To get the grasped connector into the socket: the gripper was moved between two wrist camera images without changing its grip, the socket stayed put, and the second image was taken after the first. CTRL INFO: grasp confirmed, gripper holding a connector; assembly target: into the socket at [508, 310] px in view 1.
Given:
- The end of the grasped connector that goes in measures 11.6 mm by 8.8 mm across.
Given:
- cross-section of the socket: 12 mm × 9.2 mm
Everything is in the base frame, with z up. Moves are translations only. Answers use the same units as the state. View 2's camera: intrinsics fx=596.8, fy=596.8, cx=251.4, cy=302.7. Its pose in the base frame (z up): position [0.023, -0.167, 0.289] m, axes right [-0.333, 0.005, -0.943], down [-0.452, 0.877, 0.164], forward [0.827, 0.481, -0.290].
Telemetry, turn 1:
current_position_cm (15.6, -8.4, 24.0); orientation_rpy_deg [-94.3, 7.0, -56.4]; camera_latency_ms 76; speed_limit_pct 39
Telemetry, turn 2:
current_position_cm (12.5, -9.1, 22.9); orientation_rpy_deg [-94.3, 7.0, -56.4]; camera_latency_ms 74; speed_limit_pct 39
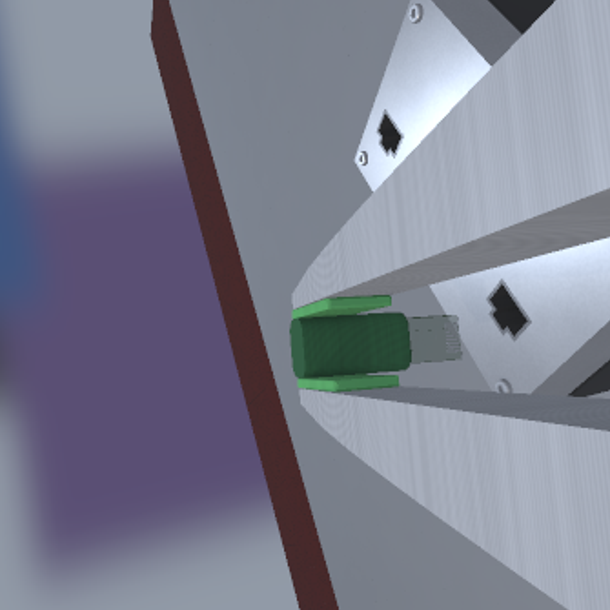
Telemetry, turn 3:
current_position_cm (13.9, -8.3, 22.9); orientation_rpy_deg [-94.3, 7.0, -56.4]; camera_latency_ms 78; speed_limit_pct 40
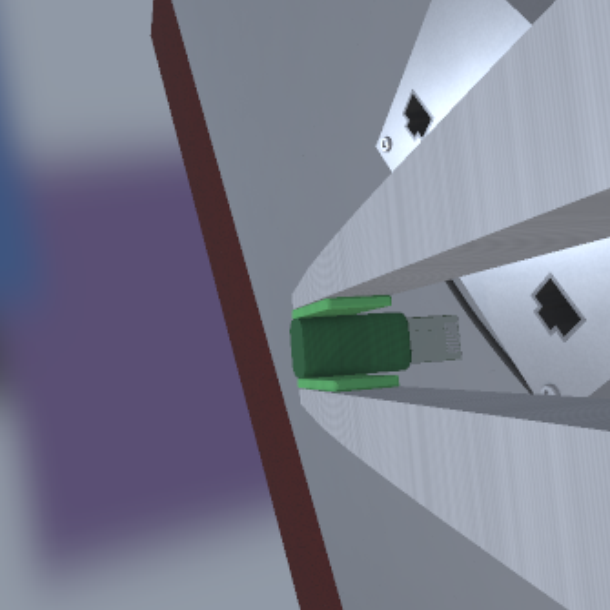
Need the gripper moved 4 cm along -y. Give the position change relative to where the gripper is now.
(0.0, -4.0, 0.0)

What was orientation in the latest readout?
[-94.3, 7.0, -56.4]

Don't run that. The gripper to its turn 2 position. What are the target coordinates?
(12.5, -9.1, 22.9)
